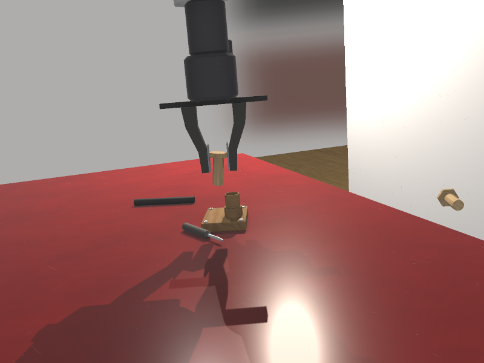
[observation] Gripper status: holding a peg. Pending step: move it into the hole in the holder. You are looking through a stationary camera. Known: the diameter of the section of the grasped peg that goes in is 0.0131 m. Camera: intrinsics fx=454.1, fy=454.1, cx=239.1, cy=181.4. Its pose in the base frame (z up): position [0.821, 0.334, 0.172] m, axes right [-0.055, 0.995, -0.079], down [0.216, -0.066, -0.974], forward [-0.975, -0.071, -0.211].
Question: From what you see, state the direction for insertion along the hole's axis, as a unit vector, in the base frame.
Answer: [0.00, 0.00, -1.00]
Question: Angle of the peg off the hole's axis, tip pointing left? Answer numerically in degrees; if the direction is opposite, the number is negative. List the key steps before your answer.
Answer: Tip at (218, 184)
30 mm back along its center line: (218, 160)
If it were straight, that would be at (215, 160)
The difference has a component of 2.5 px right
At about 0.83 px/mm, that's 2.5 / 0.83 = 3.0 mm
Its tail end leans asin(3.0 / 30) = 6° that way, so its tip points left
Answer: 6
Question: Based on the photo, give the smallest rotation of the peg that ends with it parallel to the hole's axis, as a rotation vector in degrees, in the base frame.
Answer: [6, 1, 0]
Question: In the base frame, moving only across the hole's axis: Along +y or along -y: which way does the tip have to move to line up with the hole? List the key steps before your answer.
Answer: Move right ≈ 16.0 mm, along [-0.11, 0.99, 0.00]
Move to the far side ≈ 8.2 mm, along [-0.99, -0.11, 0.00]
y: 16.0 × 0.99 + 8.2 × -0.11 = 14.9 mm
Answer: +y
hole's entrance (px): (231, 193)
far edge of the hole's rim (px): (231, 192)
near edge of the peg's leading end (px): (218, 185)
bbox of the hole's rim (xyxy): [225, 192, 238, 195]
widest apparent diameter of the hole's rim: 13 px
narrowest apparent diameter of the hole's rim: 3 px
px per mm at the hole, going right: 0.8
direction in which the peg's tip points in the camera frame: [-0.02, 0.98, 0.21]
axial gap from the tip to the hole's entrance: 14.8 mm
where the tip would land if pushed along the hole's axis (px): (219, 196)
